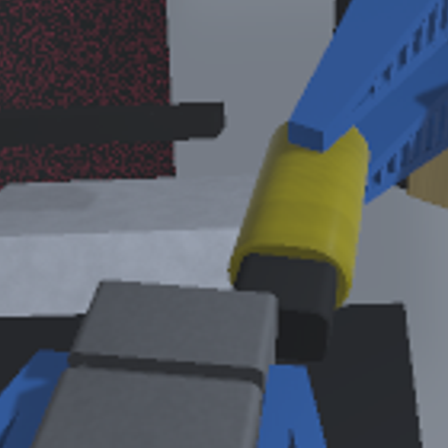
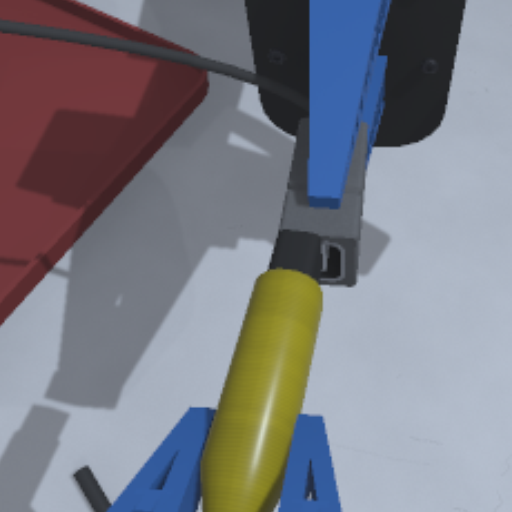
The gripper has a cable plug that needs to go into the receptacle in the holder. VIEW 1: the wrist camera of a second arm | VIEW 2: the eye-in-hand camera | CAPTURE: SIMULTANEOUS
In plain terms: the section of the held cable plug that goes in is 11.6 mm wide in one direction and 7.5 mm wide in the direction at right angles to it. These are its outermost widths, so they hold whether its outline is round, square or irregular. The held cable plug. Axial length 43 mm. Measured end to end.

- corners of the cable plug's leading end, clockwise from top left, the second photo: (277, 227), (321, 232), (323, 271), (282, 265)
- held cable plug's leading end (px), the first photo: (276, 333)
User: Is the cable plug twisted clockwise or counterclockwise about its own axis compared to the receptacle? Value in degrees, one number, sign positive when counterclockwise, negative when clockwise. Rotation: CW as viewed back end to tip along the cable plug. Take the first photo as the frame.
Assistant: 0
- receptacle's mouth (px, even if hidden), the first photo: (189, 333)
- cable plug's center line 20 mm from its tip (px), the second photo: (273, 358)
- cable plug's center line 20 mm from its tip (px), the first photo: (302, 221)
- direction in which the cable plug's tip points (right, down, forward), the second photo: [0.12, -0.71, 0.69]
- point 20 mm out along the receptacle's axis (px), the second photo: (305, 365)
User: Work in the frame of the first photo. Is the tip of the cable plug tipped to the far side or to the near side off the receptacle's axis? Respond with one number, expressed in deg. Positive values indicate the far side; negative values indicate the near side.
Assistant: -4
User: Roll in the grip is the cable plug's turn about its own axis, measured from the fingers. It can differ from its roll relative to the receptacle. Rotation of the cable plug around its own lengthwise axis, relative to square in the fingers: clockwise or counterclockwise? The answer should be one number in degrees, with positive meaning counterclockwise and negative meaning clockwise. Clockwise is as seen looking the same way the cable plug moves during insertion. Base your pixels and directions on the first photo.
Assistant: 0
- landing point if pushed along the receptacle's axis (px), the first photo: (272, 357)
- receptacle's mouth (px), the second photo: (319, 261)
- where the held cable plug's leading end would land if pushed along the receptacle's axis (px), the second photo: (303, 234)
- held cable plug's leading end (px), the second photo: (301, 250)
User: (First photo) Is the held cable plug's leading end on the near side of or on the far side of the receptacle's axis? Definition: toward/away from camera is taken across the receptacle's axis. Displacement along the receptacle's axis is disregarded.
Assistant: far side
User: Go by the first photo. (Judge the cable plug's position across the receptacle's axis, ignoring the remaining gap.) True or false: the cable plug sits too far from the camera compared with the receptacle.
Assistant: True
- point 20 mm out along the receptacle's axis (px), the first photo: (223, 207)
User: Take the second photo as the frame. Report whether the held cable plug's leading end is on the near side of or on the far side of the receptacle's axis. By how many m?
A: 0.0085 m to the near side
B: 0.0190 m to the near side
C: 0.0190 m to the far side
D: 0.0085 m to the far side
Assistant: A
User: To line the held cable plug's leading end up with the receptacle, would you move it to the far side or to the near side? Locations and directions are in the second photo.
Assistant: far side
